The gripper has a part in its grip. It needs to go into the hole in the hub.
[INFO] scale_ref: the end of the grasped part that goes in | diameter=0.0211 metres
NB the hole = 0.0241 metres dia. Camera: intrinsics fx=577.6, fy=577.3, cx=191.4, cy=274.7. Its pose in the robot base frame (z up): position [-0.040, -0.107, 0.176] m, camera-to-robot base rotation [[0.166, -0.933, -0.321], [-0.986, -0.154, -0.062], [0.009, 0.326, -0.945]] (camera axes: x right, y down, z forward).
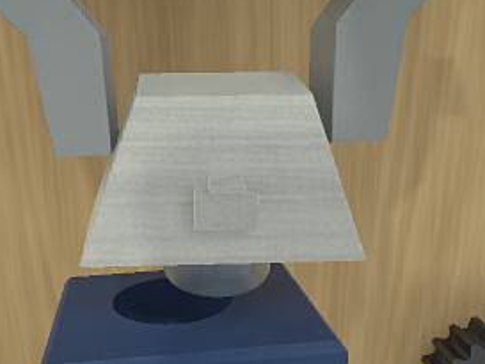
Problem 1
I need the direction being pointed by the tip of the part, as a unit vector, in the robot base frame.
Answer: [-0.96, -0.17, -0.21]

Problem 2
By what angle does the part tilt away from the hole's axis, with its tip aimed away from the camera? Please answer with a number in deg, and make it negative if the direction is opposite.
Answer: 10

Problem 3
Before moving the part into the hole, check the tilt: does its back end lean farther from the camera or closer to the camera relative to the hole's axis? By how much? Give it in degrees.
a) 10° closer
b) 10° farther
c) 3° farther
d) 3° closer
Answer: a

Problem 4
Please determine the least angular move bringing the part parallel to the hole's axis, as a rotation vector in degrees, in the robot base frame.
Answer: [-2, 10, 2]

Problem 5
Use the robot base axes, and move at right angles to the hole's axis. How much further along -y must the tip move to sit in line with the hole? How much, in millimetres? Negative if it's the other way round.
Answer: -9

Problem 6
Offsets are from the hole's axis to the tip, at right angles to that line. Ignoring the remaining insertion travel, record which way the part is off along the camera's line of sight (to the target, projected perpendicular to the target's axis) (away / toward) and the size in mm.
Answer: Away, 2 mm

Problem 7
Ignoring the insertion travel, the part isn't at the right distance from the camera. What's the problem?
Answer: It's too far from the camera.

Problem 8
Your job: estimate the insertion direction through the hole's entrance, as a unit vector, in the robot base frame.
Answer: [-0.98, -0.21, -0.03]

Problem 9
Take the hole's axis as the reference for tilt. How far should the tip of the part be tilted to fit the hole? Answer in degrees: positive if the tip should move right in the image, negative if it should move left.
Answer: +2°

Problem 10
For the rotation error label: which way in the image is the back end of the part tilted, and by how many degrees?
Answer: Right, 2°

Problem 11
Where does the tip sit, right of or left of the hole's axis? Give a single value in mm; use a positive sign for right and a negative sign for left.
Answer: 9

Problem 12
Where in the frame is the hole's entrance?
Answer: [172, 298]

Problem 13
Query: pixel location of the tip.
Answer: [216, 269]

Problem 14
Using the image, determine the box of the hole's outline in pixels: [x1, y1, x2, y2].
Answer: [112, 276, 232, 324]

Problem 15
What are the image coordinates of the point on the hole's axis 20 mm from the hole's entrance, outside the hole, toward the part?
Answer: [166, 200]

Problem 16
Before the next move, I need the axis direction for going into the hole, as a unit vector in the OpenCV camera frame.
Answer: [0.05, 0.93, 0.35]

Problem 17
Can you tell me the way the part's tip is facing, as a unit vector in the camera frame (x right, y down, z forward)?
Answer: [0.00, 0.86, 0.51]

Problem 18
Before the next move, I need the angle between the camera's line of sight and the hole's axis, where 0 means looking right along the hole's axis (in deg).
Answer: 67°

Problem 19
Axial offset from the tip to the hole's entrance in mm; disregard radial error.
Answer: 5 mm

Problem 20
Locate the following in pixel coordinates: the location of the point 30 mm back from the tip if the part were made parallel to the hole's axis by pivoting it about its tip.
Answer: [211, 115]

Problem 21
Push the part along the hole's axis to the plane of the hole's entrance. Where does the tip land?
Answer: [216, 293]
